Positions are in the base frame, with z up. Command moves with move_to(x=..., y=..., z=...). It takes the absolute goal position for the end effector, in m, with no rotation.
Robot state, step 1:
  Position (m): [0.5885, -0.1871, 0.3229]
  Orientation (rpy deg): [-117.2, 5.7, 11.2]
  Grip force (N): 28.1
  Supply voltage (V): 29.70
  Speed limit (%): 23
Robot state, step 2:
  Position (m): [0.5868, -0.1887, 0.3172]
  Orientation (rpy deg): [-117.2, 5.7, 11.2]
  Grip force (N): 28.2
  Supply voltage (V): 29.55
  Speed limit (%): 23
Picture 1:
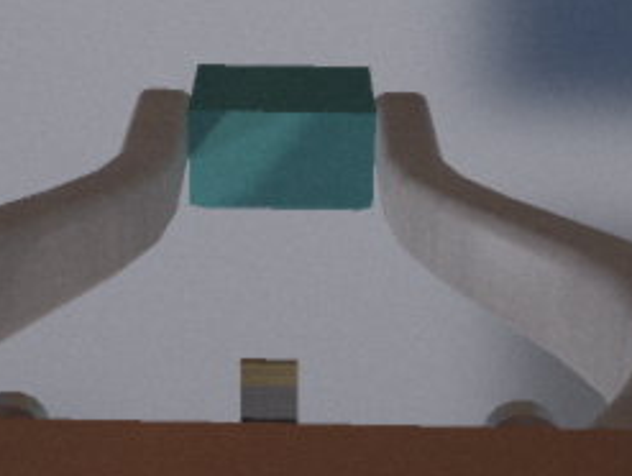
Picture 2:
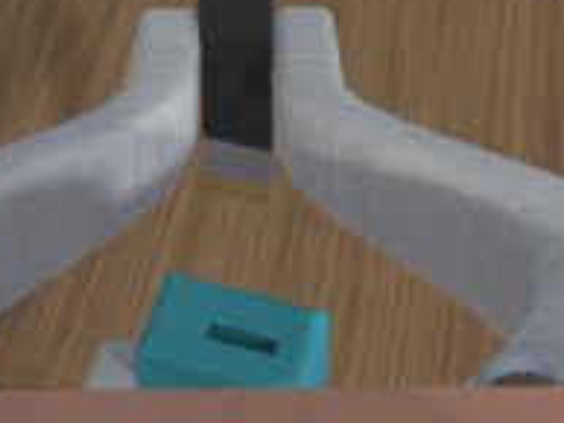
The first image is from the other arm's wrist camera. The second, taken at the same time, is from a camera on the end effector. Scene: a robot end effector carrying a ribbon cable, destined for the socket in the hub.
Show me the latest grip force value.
28.2 N
